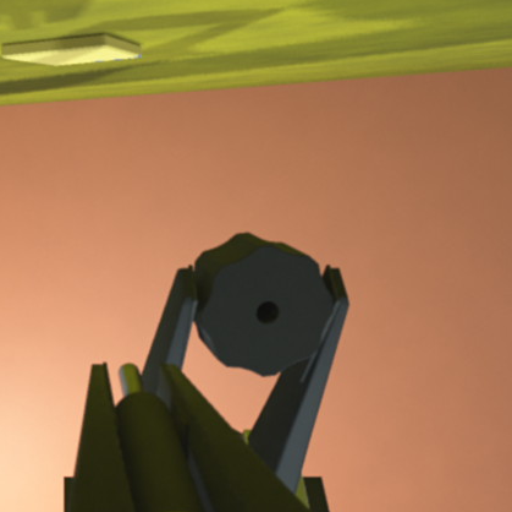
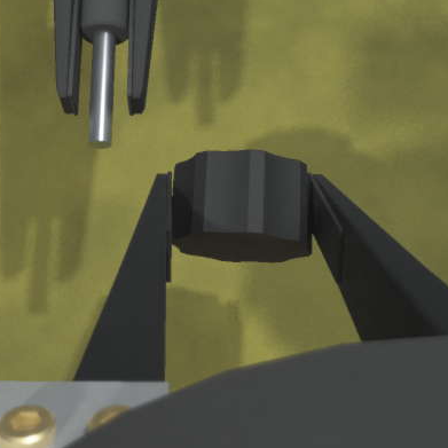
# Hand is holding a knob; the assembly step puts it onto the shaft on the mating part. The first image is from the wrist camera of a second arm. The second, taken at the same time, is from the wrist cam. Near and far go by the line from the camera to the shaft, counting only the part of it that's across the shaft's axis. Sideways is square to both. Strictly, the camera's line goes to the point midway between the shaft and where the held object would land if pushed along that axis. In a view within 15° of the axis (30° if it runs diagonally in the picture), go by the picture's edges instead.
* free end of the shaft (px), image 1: (128, 373)
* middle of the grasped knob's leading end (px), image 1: (267, 312)
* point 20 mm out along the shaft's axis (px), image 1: (122, 347)
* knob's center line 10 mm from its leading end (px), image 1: (254, 301)
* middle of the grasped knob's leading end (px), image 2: (243, 172)
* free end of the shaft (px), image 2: (99, 144)
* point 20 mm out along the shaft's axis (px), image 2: (95, 237)
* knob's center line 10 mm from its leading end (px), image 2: (241, 214)
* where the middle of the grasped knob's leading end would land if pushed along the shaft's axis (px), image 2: (242, 166)
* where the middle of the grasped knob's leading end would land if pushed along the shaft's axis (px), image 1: (269, 314)
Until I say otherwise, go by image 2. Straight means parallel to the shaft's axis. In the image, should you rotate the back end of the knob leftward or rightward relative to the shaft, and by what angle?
Rightward, 4°
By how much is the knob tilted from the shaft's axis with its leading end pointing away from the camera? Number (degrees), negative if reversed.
0
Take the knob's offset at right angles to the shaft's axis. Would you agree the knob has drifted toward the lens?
No
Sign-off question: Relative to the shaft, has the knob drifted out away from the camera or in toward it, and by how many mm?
Out away from the camera, 14.6 mm
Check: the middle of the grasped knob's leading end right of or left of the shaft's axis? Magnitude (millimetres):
31.8 mm right
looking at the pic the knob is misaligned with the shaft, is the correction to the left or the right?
to the left
